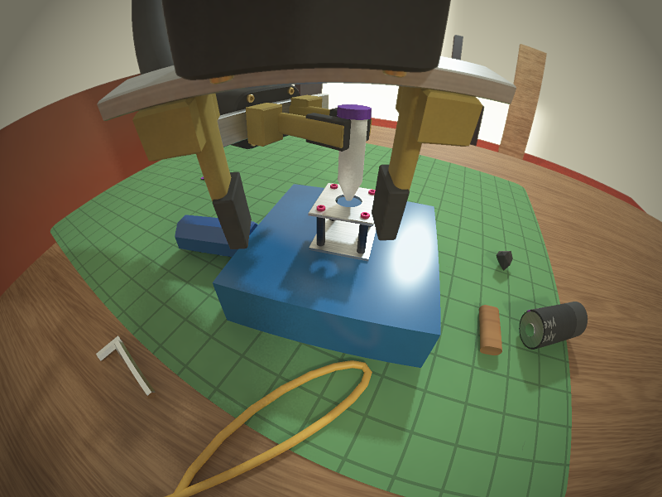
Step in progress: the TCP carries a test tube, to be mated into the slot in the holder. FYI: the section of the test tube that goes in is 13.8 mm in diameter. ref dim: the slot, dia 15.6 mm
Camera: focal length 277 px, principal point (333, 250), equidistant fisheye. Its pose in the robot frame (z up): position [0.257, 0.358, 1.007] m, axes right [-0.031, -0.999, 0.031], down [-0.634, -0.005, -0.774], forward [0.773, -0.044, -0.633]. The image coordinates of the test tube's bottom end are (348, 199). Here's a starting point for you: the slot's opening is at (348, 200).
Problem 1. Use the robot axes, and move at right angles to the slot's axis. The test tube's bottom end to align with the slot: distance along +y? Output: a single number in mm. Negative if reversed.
0.0

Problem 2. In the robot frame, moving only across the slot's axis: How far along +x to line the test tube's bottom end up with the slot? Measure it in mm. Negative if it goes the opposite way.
-0.8

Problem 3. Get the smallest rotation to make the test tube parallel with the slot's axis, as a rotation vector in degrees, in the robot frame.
[0, 0, 0]

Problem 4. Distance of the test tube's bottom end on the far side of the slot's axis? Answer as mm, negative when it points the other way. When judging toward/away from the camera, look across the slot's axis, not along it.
0.8

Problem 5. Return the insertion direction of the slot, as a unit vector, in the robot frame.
[0.00, 0.00, -1.00]

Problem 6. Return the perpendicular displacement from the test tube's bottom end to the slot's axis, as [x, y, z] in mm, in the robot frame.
[-0.8, 0.0, 0.0]

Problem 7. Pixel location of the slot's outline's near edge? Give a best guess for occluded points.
(348, 207)

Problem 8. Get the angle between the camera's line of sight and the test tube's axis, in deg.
62°

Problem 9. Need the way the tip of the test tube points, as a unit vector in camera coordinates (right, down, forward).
[-0.03, 0.77, 0.63]

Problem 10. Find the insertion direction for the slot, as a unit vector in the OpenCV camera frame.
[-0.03, 0.77, 0.63]

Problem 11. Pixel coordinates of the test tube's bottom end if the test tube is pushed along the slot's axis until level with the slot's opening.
(348, 199)

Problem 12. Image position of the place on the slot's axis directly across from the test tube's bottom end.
(348, 200)

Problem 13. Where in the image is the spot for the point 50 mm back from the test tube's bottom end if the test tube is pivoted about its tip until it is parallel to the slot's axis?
(354, 113)
